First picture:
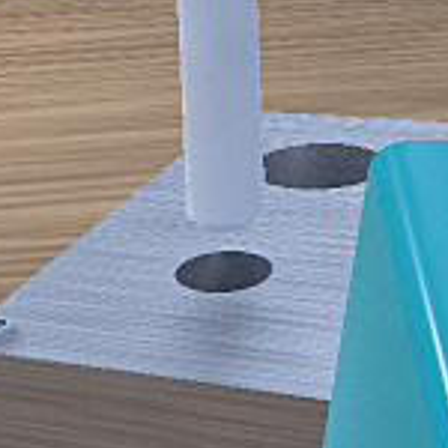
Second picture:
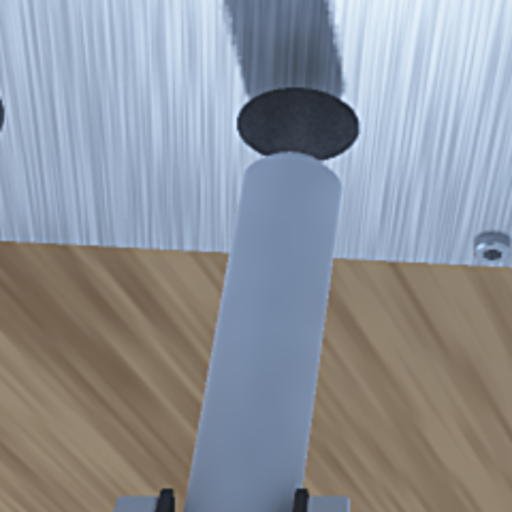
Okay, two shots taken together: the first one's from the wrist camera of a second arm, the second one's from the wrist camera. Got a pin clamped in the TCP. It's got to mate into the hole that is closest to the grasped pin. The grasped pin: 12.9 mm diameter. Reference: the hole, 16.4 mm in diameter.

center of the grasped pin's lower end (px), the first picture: (226, 224)
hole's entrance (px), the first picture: (224, 271)
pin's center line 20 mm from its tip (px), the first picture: (221, 105)
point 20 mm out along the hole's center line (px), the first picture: (217, 157)
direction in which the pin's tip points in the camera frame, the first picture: [0.04, 0.99, 0.11]
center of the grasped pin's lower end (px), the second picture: (294, 172)
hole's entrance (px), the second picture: (298, 126)
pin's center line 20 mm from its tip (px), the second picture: (273, 304)
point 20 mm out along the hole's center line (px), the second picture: (290, 252)
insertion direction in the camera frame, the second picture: [0.00, -0.77, 0.64]
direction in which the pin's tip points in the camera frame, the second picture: [0.08, -0.77, 0.64]
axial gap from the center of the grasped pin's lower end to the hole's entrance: 8.3 mm
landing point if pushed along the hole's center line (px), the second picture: (297, 122)
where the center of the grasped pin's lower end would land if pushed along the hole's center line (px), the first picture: (229, 271)
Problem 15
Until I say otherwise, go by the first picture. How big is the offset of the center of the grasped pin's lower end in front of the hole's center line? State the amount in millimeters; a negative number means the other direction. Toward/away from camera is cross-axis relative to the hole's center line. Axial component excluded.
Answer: 0.2
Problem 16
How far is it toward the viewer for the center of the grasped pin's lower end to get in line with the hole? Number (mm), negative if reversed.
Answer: -0.2
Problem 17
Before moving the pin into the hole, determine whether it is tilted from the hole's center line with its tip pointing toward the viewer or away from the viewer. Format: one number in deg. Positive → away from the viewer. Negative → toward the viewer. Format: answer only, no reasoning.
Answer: -4
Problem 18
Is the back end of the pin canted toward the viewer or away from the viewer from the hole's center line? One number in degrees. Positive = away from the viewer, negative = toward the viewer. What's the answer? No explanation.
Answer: 4
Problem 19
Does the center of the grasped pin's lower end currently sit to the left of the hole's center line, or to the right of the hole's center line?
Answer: right
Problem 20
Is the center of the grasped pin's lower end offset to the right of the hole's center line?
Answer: yes
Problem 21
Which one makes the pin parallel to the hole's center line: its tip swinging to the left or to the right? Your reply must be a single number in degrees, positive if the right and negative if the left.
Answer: 1
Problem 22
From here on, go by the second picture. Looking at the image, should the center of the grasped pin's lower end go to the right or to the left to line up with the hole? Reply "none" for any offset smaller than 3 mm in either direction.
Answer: none
